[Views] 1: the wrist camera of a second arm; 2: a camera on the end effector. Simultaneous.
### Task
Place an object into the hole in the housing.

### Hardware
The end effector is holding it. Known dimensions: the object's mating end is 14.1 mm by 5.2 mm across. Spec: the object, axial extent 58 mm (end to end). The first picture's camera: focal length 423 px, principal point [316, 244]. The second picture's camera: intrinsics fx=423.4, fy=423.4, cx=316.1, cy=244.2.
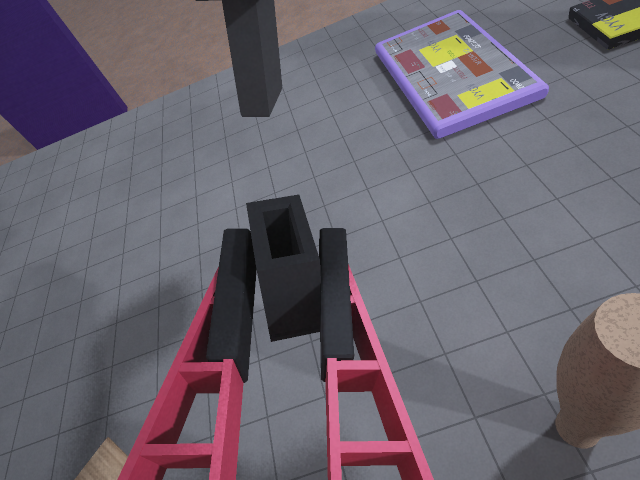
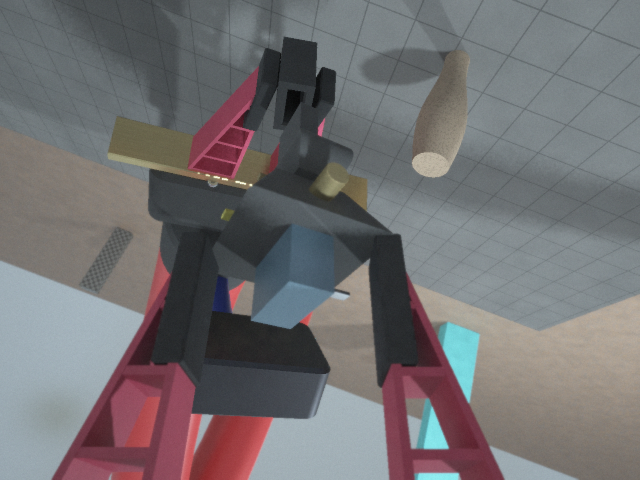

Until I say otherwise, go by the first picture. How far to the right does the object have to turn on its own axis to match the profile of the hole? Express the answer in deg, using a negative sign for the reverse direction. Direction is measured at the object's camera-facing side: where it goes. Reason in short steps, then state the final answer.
Across its tip, its midline runs from [250, 102] to [276, 102]
Matched to the hole, that would run from [250, 104] to [276, 100]
So it's rolled about 18° to the left
Final answer: 18
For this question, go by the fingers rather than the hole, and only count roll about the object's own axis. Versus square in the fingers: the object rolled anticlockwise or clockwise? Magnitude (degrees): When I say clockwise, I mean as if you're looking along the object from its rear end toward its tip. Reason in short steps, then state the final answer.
Across its tip, its midline runs from [250, 102] to [276, 102]
Square in the fingers, that would run from [250, 104] to [275, 100]
So it's rolled about 28° clockwise
Final answer: Clockwise, 28 degrees
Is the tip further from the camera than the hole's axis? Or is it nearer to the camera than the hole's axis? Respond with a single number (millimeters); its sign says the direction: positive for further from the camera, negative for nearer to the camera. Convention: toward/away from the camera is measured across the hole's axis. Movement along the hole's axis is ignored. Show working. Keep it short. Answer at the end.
The first picture: tip at [263, 102], hole at [280, 229]
The second picture: tip at [298, 122], hole at [293, 109]
Let g be the gap along the axis, d the offset away from the first picture's camera, and s the offset to the right in the first picture
s ≈ -0.1 mm
In the first picture it looks 24.3 mm out along the axis: 0.75 g + 0.66 d = 24.3
In the second picture it looks 3.6 mm out along the axis: 0.67 g - 0.73 d + 0.1 s = 3.6
Solving: g = 20.3 mm, d = 13.7 mm
Final answer: 13.7
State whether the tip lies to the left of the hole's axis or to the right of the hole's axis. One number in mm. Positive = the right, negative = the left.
-0.1
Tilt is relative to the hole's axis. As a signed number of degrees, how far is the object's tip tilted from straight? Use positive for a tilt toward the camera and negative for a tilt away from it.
+4°
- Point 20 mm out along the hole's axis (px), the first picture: [268, 139]
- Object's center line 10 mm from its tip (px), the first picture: [256, 46]
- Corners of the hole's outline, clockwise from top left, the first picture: [262, 209], [287, 205], [300, 251], [271, 256]
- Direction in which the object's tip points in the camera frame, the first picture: [0.04, 0.77, 0.64]
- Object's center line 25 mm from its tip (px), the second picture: [295, 188]
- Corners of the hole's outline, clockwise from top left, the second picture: [287, 90], [304, 93], [298, 125], [282, 123]
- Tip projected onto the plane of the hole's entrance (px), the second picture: [301, 75]
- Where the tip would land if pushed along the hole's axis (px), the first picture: [274, 189]
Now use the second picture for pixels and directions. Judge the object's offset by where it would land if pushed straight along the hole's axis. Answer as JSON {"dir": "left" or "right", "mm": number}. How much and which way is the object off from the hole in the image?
{"dir": "right", "mm": 1.9}
